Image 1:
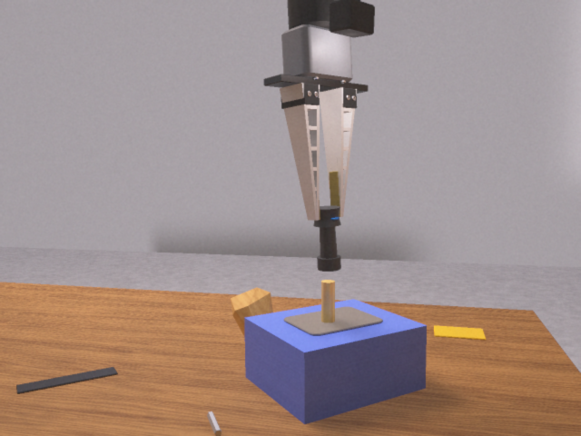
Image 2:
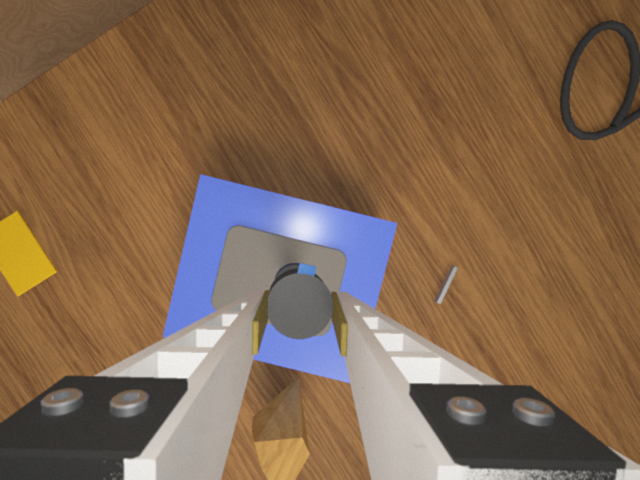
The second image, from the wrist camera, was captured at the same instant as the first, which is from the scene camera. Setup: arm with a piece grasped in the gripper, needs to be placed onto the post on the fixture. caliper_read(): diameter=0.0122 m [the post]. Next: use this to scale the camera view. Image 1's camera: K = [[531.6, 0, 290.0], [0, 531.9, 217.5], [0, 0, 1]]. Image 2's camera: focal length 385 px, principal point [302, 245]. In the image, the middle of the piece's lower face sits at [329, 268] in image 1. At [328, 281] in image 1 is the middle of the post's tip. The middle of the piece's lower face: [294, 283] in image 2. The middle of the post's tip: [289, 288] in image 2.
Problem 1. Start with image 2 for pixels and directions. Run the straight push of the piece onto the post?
No. Tilt the piece's back end 4° left, pivoting on its leading end. Move the piece 3 mm left and 5 mm down in the image. Then push it straight on.
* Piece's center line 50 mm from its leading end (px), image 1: [326, 213]
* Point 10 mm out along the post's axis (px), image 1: [328, 270]
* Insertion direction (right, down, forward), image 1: [0.01, 0.99, 0.11]
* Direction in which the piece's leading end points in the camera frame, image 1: [0.06, 0.99, 0.15]
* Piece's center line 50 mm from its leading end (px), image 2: [299, 303]
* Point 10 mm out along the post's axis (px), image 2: [288, 291]
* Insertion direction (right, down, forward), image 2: [0.01, -0.05, 1.00]
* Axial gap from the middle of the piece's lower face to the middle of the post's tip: 13 mm
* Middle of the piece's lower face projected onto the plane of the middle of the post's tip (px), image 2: [295, 279]
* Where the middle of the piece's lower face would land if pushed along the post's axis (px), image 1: [329, 282]
